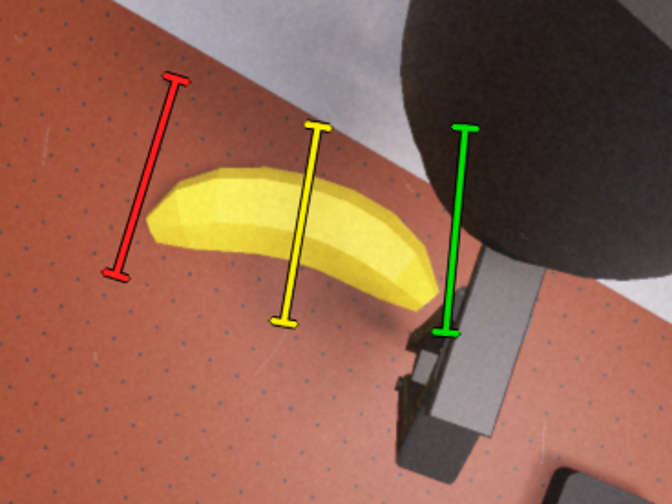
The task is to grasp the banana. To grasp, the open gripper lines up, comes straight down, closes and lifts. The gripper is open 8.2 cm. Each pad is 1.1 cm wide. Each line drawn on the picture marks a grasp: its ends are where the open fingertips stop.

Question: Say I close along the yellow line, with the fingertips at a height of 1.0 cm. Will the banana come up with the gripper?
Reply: Yes
